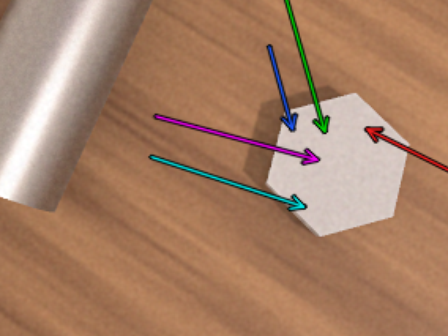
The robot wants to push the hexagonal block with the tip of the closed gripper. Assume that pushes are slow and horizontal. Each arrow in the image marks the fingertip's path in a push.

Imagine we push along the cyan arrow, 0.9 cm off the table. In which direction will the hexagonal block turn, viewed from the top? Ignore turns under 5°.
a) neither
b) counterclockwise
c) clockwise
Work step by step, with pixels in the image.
The push goes from [151, 156] to [303, 206].
In the image, it goes mostly right.
The center of mass is at [335, 165].
The push's line passes below the center of mass.
Pushing right, below the center of mass, turns it counterclockwise.
Answer: b
